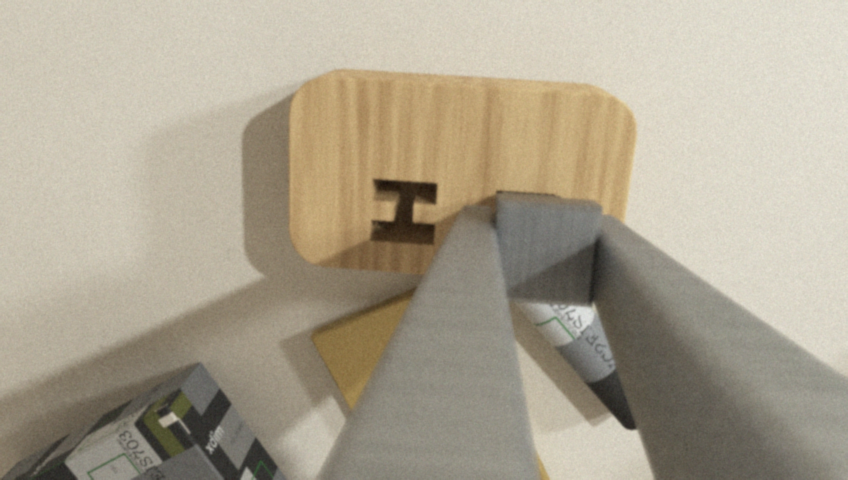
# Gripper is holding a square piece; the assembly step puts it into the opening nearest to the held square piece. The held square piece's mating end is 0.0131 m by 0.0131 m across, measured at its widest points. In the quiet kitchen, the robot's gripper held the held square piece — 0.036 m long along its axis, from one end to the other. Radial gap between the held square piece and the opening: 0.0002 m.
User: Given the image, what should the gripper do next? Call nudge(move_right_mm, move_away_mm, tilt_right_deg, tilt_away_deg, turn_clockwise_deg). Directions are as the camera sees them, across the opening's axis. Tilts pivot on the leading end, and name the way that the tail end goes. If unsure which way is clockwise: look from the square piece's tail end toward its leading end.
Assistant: nudge(-1.1, 0.1, -2, 6, 0)
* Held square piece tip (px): x=528, y=222
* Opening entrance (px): x=523, y=220
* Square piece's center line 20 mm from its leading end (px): x=537, y=238
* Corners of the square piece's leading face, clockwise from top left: x=501, y=191, x=560, y=195, x=555, y=253, x=497, y=248
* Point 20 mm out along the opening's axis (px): x=529, y=247
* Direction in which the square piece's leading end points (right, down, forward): [0.05, -0.18, 0.98]
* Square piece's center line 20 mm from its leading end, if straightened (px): x=536, y=250
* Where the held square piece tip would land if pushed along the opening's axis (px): x=527, y=219
